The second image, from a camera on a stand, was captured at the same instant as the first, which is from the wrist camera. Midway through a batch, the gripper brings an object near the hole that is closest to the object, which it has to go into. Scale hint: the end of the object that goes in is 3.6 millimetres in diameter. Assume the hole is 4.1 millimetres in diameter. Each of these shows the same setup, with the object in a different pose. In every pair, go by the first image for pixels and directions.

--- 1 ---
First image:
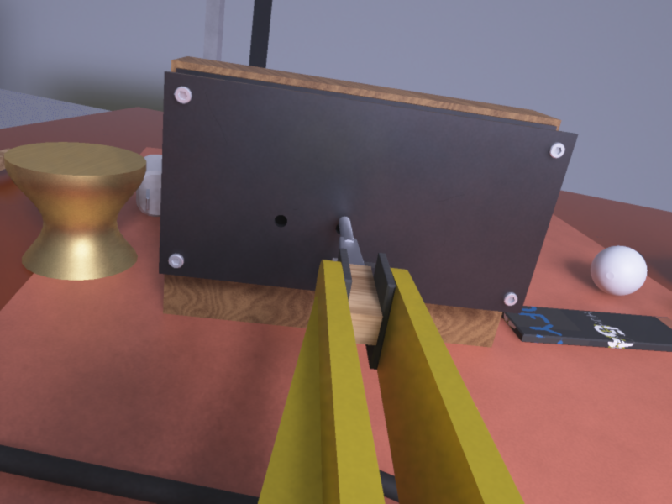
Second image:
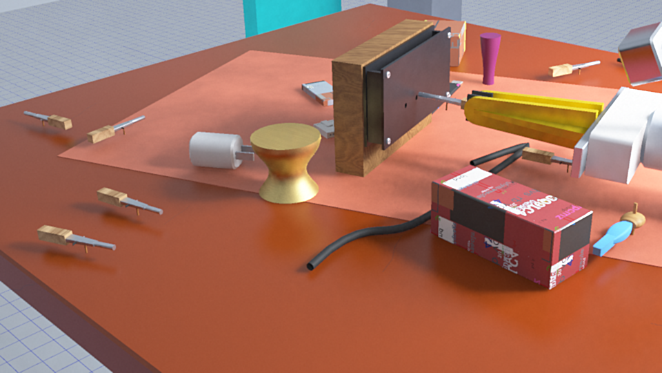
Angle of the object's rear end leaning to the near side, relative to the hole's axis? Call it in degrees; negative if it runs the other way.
-3
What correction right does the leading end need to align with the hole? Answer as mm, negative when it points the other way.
-1
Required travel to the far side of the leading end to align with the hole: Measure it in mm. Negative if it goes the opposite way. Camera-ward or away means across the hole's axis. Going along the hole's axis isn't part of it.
3
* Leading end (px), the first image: (344, 221)
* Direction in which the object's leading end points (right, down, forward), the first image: [-0.05, -0.44, 0.90]

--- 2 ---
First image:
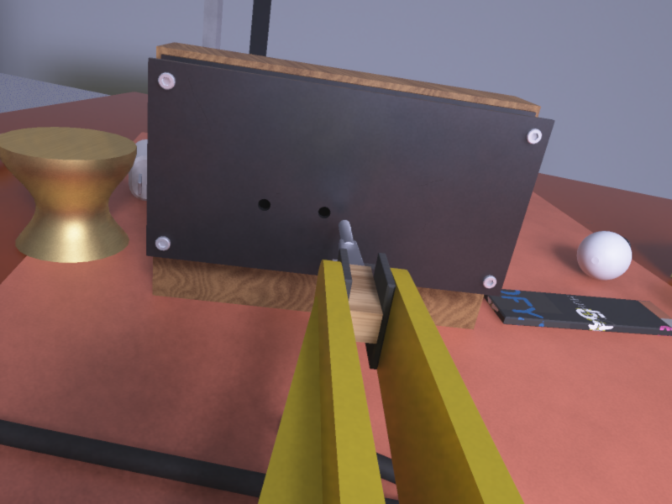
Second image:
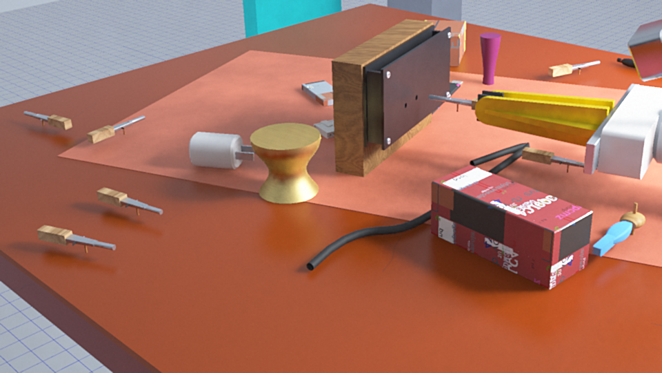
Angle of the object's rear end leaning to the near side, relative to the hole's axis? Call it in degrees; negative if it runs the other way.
0
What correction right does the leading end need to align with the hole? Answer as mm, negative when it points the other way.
-6
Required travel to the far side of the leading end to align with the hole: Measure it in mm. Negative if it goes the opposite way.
-2
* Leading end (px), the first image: (344, 225)
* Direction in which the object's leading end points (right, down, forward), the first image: [-0.05, -0.41, 0.91]

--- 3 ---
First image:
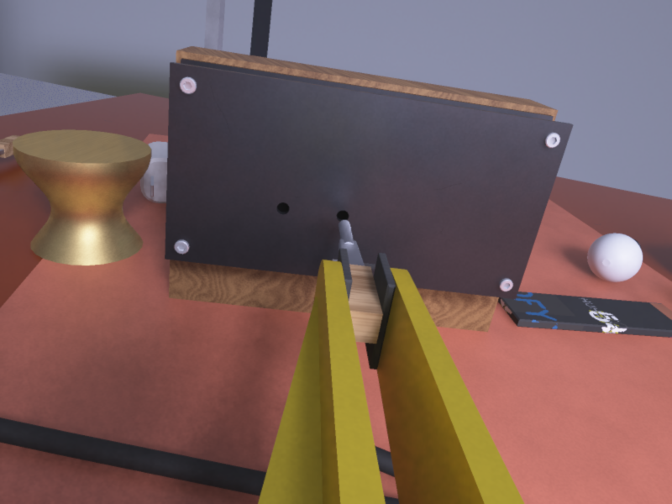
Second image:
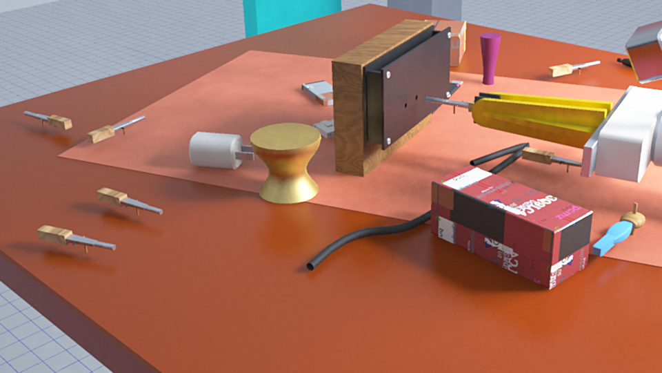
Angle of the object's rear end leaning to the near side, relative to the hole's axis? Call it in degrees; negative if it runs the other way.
0
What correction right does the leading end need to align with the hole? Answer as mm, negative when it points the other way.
0
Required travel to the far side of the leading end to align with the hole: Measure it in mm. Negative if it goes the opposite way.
0
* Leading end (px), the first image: (344, 225)
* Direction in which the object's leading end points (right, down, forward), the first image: [-0.05, -0.41, 0.91]
